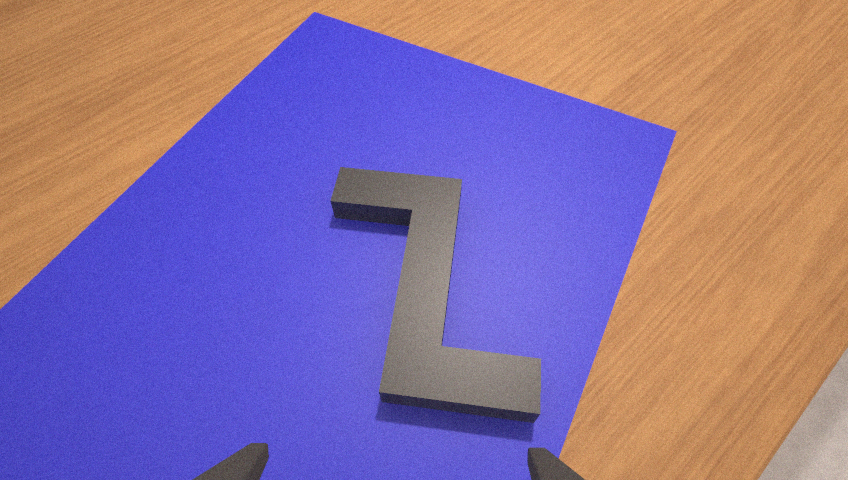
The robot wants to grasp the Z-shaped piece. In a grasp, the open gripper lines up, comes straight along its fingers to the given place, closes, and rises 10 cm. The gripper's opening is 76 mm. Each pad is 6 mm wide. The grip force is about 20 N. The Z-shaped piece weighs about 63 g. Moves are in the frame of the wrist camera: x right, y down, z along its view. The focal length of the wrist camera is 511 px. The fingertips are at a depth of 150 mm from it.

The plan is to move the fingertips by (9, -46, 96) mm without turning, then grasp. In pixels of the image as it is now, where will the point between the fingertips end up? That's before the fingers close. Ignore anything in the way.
(427, 273)

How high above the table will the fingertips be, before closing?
9 mm

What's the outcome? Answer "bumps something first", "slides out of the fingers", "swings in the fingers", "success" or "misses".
success
